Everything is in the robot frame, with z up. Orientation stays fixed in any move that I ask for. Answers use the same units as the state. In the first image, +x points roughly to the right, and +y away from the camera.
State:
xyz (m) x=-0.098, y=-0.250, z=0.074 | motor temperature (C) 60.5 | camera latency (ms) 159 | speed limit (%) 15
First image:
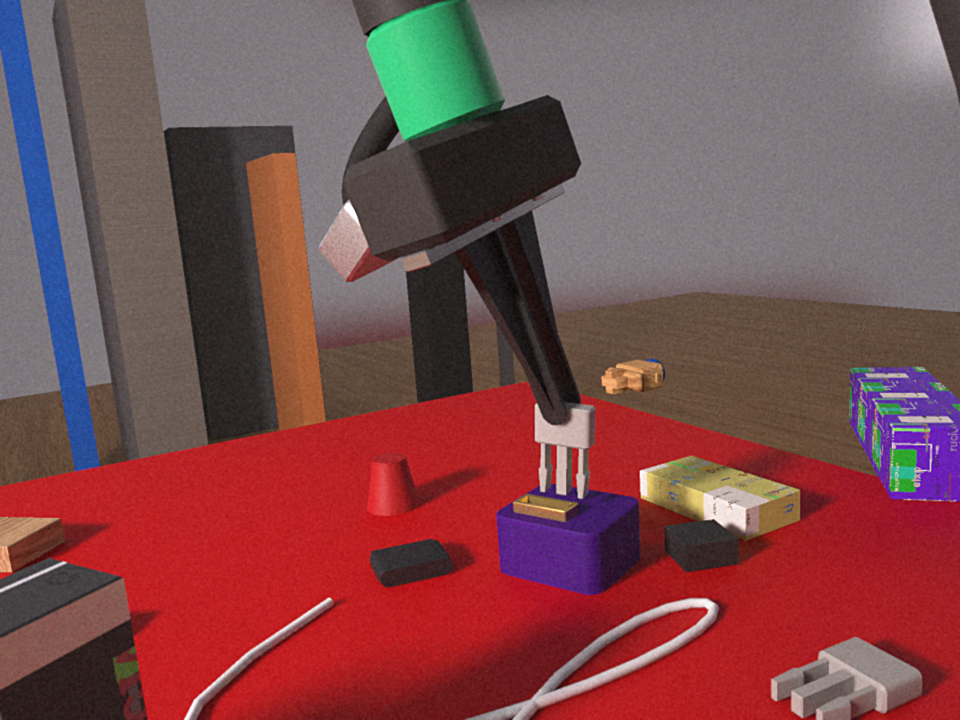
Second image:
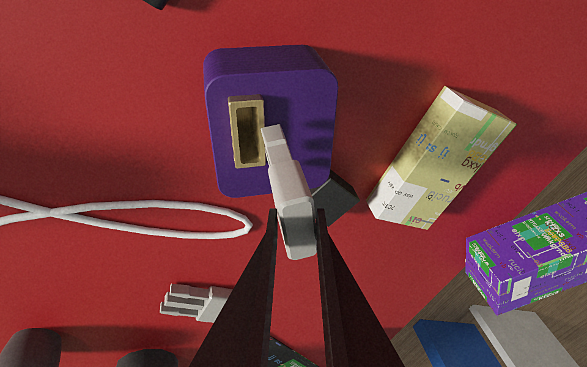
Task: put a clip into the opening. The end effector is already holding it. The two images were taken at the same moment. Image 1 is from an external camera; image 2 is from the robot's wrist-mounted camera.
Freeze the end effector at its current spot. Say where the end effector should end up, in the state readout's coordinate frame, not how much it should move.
x=-0.098, y=-0.250, z=0.074
